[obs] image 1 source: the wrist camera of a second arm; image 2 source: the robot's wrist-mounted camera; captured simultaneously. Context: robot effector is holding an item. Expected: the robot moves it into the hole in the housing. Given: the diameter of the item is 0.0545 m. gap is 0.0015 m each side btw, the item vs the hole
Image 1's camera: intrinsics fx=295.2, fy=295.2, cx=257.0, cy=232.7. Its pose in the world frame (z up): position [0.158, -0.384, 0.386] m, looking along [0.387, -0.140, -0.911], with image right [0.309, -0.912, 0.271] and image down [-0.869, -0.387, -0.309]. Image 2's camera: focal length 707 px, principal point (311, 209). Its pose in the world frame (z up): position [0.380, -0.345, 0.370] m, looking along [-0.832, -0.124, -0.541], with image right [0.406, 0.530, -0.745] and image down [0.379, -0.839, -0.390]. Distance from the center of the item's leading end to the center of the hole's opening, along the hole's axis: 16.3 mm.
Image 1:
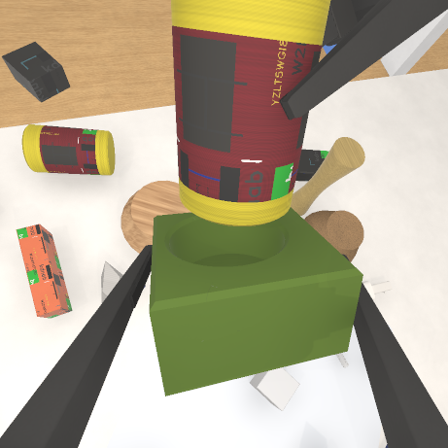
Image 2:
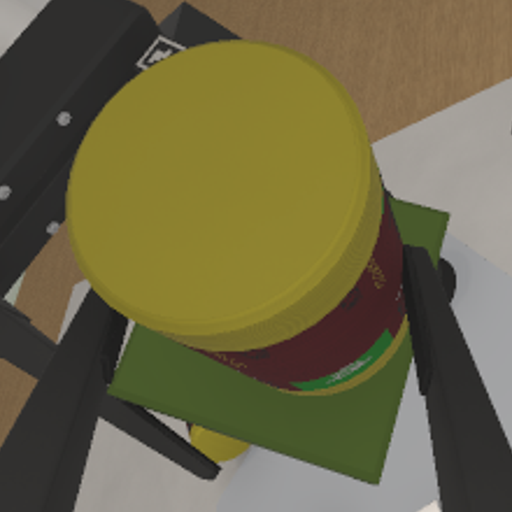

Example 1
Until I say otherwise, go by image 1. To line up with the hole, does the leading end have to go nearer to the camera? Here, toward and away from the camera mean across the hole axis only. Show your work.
Image 1: leading end at (236, 198), hole at (227, 233)
Image 2: leading end at (315, 296), hole at (307, 287)
Let g be the gap along the axis, d the offset away from image 1's camera, and s the offset to the right in image 1
s ≈ 4.6 mm
In image 1 it looks 17.3 mm out along the axis: 0.9 g + 0.44 d - 0.01 s = 17.3
In image 2 it looks -2.8 mm out along the axis: 0.27 g - 0.63 d - 0.73 s = -2.8
Solving: g = 16.3 mm, d = 6.1 mm
=> Yes
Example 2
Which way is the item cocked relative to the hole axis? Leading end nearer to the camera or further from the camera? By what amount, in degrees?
Further, 8°
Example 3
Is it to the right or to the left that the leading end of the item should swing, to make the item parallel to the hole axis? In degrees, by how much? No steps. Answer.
Right, 5°
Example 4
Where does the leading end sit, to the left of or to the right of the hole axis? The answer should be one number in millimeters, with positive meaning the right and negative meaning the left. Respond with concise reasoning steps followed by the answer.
Leading end at (236, 198), hole at (227, 233)
Gap along the axis ≈ 16.3 mm
Pushed straight in, it lands at (236, 228)
Its miss has a component of 8.9 px to the right
Scale that way ≈ 1.96 px/mm
Offset = 8.9 / 1.96 = 4.5 mm
=> 4.5
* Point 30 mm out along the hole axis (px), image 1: (225, 175)
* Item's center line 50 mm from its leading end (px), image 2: (265, 238)
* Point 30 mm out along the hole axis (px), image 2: (301, 257)
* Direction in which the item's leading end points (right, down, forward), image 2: [0.22, 0.36, 0.91]
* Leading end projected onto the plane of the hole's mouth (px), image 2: (318, 309)
